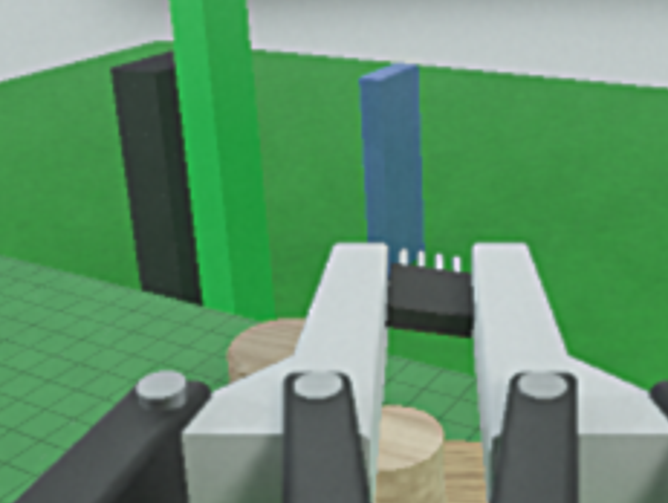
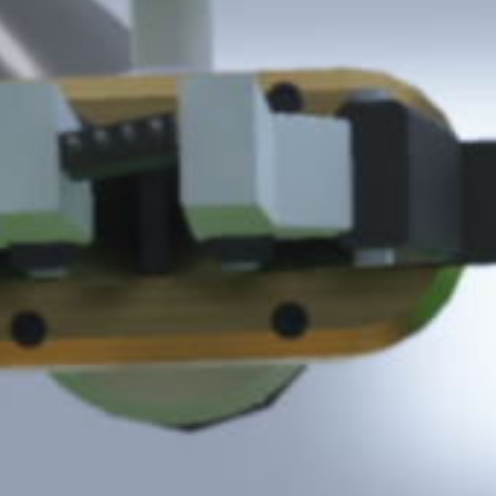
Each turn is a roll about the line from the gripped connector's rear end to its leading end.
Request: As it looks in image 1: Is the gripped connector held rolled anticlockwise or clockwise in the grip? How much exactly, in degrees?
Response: Clockwise, 8.7°
